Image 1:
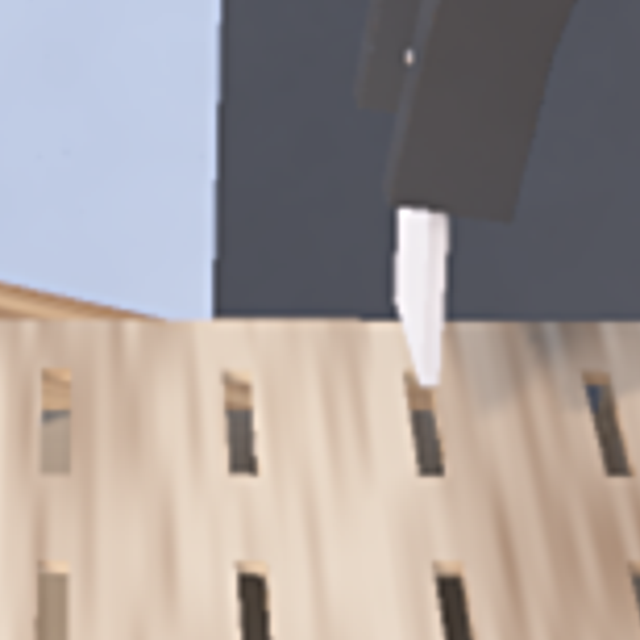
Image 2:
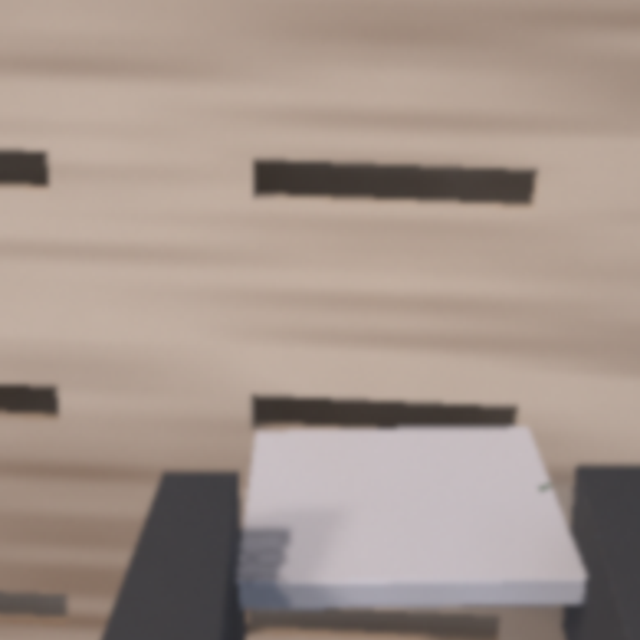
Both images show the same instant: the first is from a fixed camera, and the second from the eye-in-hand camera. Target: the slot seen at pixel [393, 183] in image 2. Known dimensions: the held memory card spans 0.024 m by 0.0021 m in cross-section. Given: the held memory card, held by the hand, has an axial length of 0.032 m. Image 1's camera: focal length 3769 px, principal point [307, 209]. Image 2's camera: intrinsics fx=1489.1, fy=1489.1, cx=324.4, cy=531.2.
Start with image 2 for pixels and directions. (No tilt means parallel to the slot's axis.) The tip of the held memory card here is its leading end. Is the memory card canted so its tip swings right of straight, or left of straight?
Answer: Left
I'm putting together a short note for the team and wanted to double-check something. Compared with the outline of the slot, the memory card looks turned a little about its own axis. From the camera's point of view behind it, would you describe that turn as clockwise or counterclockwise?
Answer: Counterclockwise
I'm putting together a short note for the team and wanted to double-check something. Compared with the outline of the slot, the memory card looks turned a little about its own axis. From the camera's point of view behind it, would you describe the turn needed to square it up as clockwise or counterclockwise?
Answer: Clockwise
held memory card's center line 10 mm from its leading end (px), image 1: [420, 264]
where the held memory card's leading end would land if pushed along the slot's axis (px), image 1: [412, 418]
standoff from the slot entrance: 10.3 mm
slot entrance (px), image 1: [240, 421]
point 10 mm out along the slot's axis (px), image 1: [242, 346]
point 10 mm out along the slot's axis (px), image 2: [392, 204]
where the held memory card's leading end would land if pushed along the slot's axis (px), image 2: [393, 404]
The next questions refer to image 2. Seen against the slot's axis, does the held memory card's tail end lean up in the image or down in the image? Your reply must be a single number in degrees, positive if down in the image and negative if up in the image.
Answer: 0
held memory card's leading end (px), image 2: [392, 439]
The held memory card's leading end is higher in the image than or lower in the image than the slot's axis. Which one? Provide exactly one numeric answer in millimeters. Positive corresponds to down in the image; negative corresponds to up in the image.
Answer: 20.6
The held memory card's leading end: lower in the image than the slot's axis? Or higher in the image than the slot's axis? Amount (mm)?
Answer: 20.6 mm lower
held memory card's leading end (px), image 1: [416, 342]
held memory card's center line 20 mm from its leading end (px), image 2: [403, 526]
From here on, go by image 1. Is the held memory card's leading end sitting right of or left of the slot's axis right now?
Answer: right
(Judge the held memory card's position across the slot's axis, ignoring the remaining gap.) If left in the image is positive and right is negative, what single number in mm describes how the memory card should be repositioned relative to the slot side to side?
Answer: +20.5 mm
